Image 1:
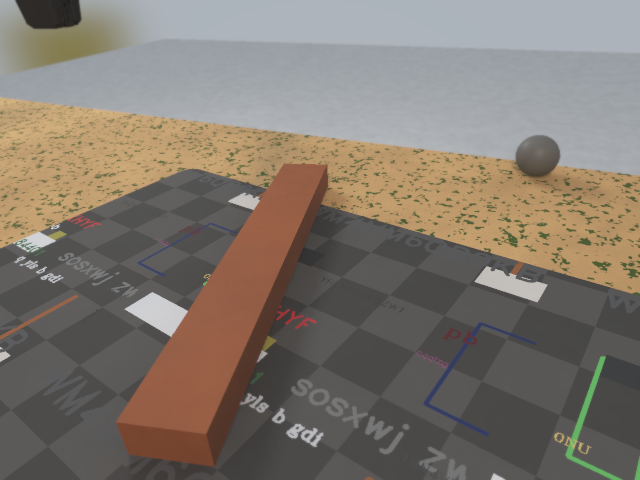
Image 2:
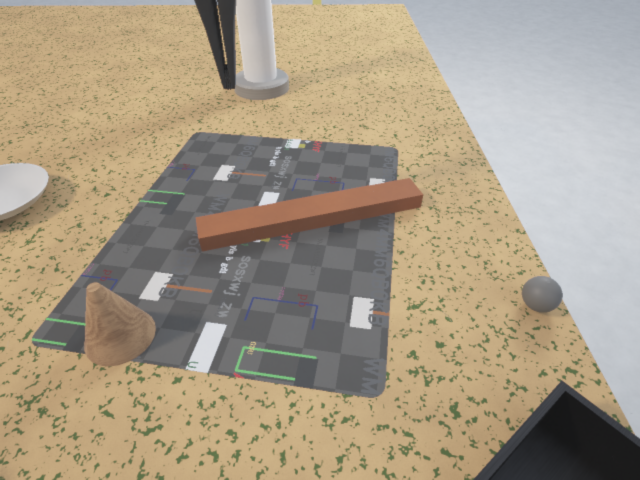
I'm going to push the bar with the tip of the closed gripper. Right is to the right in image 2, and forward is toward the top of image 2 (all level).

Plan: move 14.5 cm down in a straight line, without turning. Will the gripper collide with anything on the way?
Yes
